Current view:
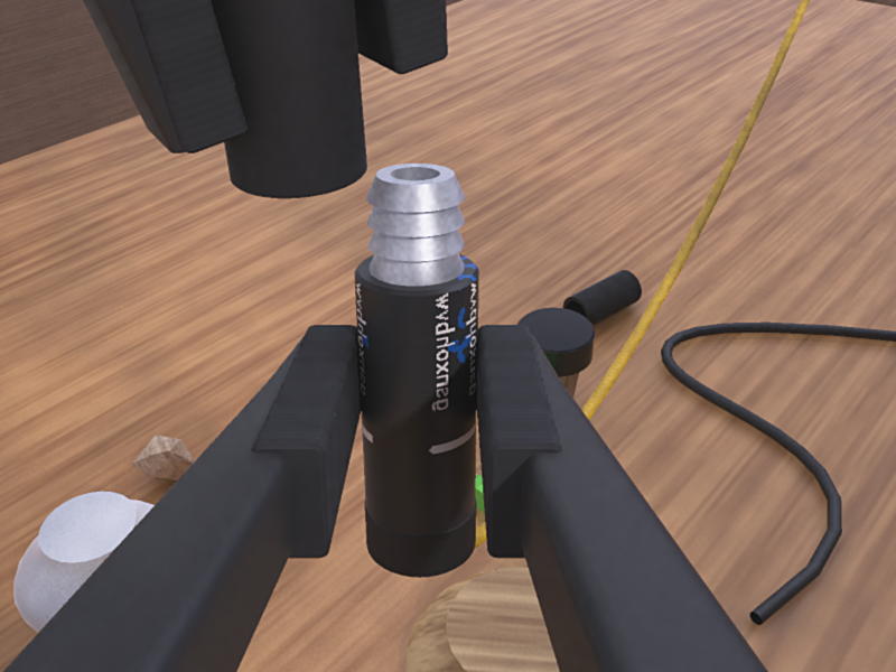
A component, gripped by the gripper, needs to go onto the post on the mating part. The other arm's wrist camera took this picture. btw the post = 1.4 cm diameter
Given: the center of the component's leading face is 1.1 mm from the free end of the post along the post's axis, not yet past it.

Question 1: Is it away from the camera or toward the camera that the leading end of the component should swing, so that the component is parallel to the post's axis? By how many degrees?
Toward, 5°
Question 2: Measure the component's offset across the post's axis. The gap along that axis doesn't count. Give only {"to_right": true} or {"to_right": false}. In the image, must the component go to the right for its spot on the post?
{"to_right": true}
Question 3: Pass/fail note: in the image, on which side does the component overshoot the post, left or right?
Left
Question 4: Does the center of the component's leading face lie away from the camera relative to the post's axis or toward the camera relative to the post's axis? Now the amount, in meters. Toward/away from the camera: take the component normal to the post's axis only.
Toward, 0.0017 m
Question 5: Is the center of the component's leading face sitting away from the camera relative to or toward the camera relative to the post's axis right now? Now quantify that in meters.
Toward, 0.0017 m
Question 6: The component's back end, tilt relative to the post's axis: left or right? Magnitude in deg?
Left, 2°
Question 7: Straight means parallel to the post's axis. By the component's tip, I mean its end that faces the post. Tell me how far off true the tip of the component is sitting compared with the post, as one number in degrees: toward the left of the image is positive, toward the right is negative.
-2°
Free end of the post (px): (415, 173)
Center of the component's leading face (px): (299, 172)
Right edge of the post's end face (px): (453, 172)
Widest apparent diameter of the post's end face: 78 px
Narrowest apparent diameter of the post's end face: 21 px
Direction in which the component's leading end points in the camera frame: [0.03, 0.85, 0.53]
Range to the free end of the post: 12.7 cm
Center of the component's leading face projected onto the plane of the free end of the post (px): (300, 180)
